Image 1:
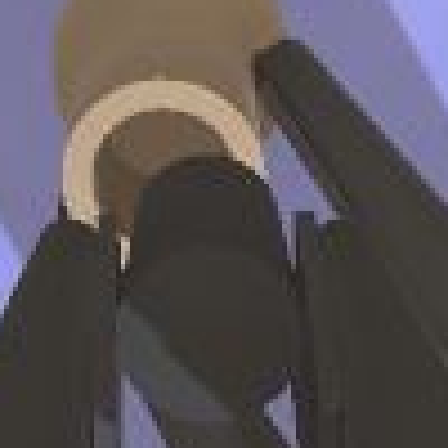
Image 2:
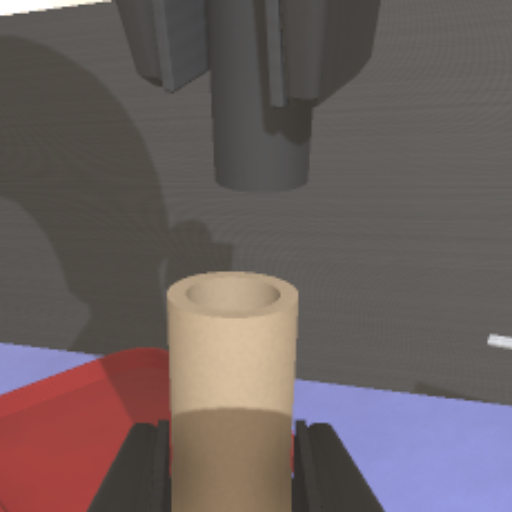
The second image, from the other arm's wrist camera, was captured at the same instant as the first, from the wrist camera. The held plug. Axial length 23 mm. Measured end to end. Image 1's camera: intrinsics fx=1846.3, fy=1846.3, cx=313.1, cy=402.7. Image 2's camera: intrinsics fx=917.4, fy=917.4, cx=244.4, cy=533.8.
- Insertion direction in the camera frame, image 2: [-0.02, 0.82, 0.57]
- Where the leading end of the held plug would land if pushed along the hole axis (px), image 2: (258, 297)
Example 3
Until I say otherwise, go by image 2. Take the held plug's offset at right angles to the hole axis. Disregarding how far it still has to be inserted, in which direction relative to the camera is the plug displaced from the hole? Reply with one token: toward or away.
toward
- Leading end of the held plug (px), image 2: (261, 179)
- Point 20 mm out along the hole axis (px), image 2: (234, 126)
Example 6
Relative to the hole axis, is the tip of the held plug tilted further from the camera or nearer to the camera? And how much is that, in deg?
Further, 2 deg
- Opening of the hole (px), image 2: (232, 293)
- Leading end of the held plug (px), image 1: (207, 224)
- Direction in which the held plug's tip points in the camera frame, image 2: [0.00, 0.81, 0.59]
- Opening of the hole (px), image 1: (164, 180)
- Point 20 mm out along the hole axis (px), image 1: (159, 252)
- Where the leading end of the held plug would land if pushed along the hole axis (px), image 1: (206, 174)
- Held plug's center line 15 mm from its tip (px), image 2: (263, 37)
